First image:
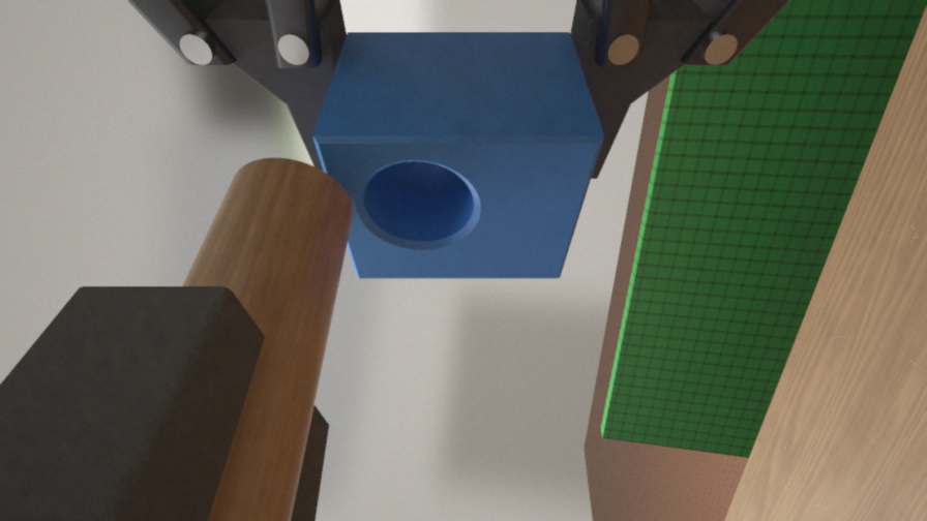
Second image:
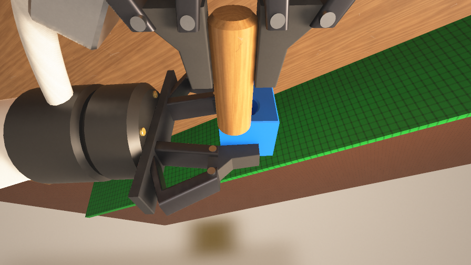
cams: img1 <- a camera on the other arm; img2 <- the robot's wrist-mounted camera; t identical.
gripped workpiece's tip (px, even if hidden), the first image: (297, 195)
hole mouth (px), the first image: (418, 210)
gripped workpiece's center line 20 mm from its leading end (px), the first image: (260, 307)
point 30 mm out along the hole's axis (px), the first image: (404, 385)
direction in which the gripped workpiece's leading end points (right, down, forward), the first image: [0.00, -0.79, 0.61]
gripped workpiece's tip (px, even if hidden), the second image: (234, 125)
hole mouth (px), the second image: (242, 105)
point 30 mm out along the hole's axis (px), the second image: (243, 58)
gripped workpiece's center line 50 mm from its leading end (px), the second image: (232, 29)
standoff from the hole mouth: 2.0 mm
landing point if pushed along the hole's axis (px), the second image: (234, 128)
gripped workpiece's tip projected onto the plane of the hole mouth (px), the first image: (300, 186)

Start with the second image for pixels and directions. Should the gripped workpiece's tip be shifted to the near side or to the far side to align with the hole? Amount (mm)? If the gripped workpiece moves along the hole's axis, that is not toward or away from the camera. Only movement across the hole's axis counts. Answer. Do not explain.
far side, 18.1 mm

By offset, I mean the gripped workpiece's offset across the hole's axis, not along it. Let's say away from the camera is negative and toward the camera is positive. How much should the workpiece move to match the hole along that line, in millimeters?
-18.1 mm

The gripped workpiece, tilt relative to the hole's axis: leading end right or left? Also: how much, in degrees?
0°
